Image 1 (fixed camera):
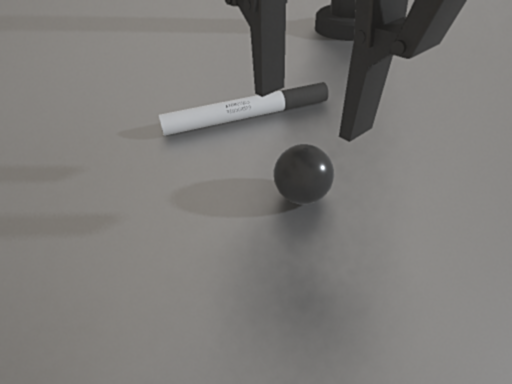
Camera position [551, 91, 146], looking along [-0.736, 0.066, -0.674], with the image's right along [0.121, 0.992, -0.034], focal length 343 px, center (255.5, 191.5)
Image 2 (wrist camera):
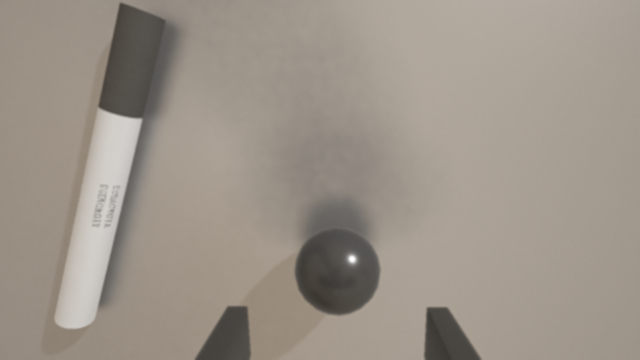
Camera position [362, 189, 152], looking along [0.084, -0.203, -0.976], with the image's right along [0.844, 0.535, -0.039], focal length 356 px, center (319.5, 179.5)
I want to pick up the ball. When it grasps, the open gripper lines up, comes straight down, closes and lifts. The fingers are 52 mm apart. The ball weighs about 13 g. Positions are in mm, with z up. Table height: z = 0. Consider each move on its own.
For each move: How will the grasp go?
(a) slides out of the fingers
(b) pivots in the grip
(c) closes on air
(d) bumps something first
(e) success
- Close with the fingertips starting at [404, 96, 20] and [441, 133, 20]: c
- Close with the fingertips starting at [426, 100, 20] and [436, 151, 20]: c
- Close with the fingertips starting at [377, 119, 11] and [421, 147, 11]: e
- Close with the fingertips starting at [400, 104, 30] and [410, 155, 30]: a
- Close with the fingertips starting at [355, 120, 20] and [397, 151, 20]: d
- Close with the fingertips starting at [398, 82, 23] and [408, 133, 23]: d
